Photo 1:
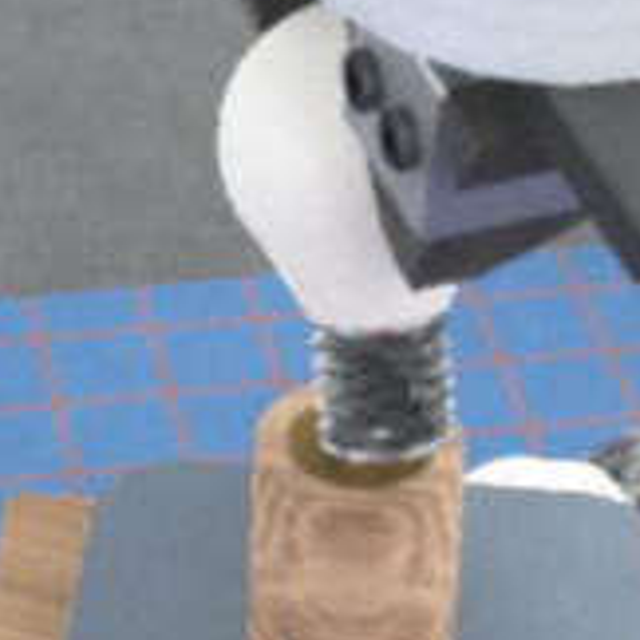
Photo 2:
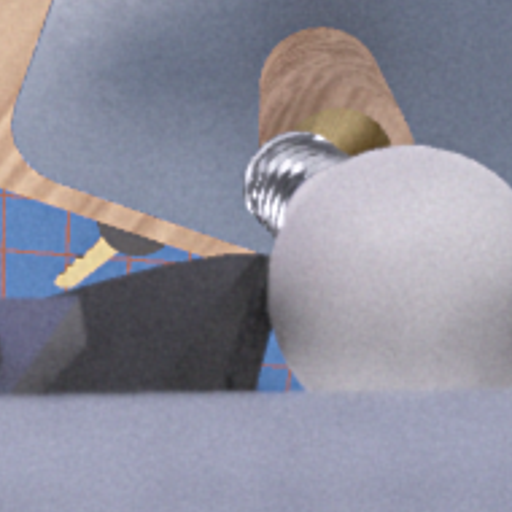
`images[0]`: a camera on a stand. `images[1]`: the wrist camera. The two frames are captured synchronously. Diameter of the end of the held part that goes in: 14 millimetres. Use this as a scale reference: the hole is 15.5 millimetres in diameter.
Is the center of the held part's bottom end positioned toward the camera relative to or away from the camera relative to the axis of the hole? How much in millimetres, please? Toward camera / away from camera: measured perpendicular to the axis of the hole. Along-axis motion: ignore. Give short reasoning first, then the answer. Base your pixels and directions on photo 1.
Photo 1: leading end at (388, 443), hole at (360, 441)
Photo 2: leading end at (291, 178), hole at (338, 162)
Let g be the gap along the axis, d the offset away from photo 1's camera, and s the offset to the right in photo 1
s ≈ 2.8 mm
In photo 1 it looks 0.0 mm out along the axis: 0.8 g + 0.6 d = 0.0
In photo 2 it looks -6.4 mm across the axis (right is positive): 0.82 d - 0.57 s = -6.4
Solving: g = 4.4 mm, d = -5.9 mm
Answer: 5.9 mm toward
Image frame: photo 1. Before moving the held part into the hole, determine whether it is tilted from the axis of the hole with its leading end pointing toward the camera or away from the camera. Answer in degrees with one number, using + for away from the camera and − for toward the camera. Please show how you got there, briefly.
If it were straight, the held part would be seen about 53° from end-on
It's seen about 72° from end-on
Its tail end leans 72 - 53 = 19° away from the camera, so its leading end points toward the camera
Answer: -19
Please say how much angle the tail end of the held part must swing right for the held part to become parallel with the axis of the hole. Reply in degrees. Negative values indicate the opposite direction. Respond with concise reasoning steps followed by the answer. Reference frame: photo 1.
Leading end at (388, 443)
20 mm back along its center line: (372, 249)
If it were straight, that would be at (398, 277)
The difference has a component of 27.4 px left
At about 10.26 px/mm, that's 27.4 / 10.26 = 2.7 mm
Its tail end leans asin(2.7 / 20) = 8° that way, so its leading end points right
Answer: 8
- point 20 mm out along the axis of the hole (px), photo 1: (369, 280)
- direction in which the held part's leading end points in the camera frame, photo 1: [0.09, 0.96, 0.25]
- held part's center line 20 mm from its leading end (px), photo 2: (360, 241)
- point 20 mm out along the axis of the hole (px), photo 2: (352, 225)
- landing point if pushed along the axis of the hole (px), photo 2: (290, 166)
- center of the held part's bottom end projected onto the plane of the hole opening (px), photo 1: (386, 478)
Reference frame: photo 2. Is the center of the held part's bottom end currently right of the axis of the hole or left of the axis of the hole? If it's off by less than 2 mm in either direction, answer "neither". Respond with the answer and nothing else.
left
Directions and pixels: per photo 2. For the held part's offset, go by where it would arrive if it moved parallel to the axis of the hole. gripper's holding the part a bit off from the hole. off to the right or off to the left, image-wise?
to the left
